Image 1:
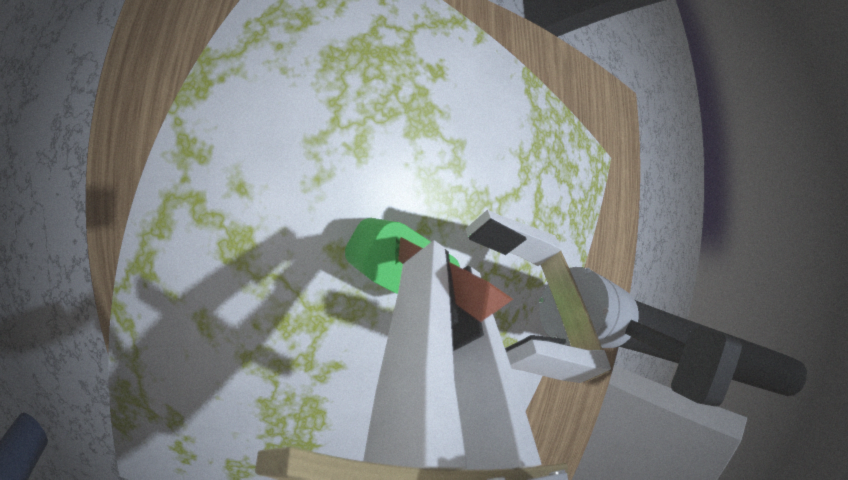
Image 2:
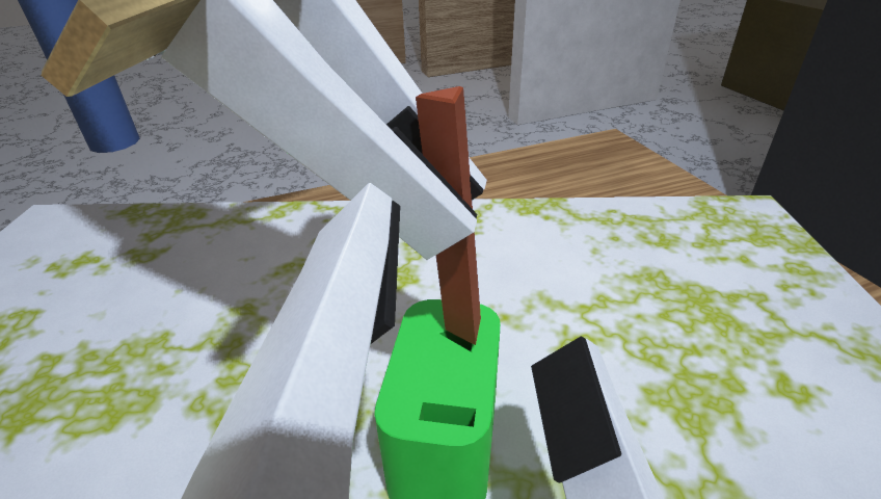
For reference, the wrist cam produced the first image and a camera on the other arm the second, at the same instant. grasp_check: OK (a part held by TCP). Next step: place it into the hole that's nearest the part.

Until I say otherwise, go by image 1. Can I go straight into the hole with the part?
No. Tilt the part's back end 4° toward the top of the picture and 3° further from the camera, pivoting on its tip. Move the part 2.1 mm toward the bottom of the picture. Then push it straight in.
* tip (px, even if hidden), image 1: [405, 248]
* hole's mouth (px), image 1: [402, 251]
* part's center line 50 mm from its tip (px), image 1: [443, 270]
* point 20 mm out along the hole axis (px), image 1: [417, 256]
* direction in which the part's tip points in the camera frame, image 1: [-0.39, -0.18, 0.90]
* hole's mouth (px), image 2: [461, 334]
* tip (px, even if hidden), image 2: [467, 332]
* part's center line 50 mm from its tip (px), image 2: [456, 217]
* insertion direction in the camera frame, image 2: [0.02, 0.80, 0.59]
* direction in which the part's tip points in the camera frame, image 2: [0.10, 0.83, 0.55]
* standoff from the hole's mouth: 1.7 mm
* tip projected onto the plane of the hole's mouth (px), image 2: [467, 335]
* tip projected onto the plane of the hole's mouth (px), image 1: [404, 248]
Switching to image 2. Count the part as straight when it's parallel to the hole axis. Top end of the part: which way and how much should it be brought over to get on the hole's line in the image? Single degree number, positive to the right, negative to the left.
5°
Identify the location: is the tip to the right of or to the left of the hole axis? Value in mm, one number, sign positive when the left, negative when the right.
-2.1
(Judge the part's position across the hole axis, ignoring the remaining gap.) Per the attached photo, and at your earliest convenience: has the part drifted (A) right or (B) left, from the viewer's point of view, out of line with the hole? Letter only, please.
A
